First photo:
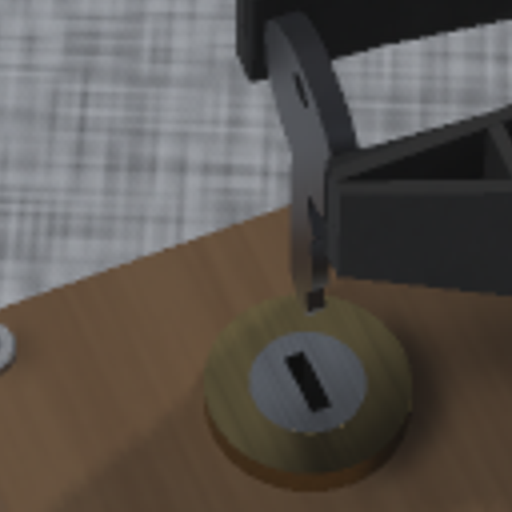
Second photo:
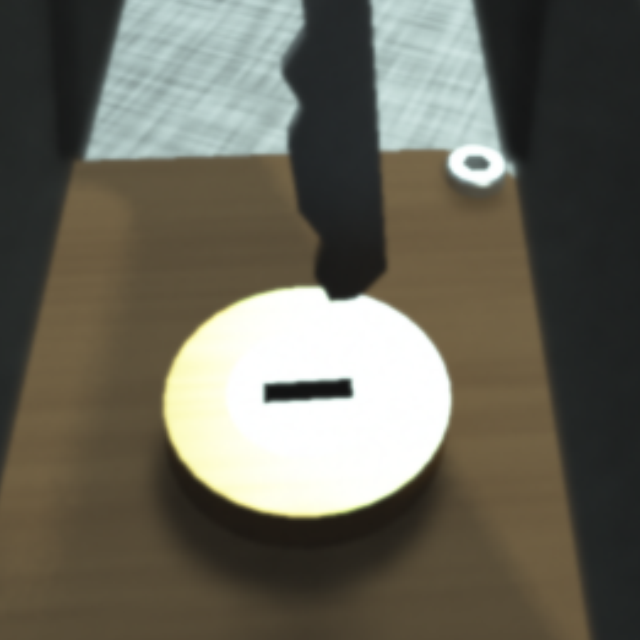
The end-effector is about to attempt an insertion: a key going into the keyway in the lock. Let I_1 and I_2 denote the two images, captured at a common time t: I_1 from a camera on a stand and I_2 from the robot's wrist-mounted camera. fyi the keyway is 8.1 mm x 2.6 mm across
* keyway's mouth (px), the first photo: [307, 382]
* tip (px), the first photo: [309, 305]
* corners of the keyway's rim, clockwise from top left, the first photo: [283, 358], [303, 350], [332, 406], [311, 413]
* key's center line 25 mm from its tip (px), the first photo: [312, 198]
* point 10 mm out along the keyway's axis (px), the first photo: [308, 334]
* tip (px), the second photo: [342, 293]
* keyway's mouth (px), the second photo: [308, 390]
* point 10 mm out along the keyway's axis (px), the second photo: [311, 302]
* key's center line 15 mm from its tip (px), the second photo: [331, 141]
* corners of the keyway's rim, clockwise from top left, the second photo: [260, 381], [353, 376], [356, 400], [261, 405]
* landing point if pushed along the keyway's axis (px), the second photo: [337, 400]
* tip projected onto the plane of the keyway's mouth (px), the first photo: [308, 362]
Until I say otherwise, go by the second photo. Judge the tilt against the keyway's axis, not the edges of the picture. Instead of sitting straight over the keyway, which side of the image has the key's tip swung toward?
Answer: Right
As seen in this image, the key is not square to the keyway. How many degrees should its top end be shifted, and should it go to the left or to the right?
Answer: 6 degrees, to the right
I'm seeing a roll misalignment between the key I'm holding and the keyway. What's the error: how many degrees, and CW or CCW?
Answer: 4° CW
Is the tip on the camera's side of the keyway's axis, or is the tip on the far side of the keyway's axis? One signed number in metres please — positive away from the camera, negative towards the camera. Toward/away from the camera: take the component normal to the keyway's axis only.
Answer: -0.0009
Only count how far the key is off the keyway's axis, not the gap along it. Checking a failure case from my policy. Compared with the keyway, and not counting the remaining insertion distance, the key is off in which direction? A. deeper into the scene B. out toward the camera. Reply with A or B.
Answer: B
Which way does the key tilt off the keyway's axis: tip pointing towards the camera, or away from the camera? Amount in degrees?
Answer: 2 degrees towards
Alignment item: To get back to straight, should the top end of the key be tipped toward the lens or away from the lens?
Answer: The top end should be tipped 2° toward the lens.
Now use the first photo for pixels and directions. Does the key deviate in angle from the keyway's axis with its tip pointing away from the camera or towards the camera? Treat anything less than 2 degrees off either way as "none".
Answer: away
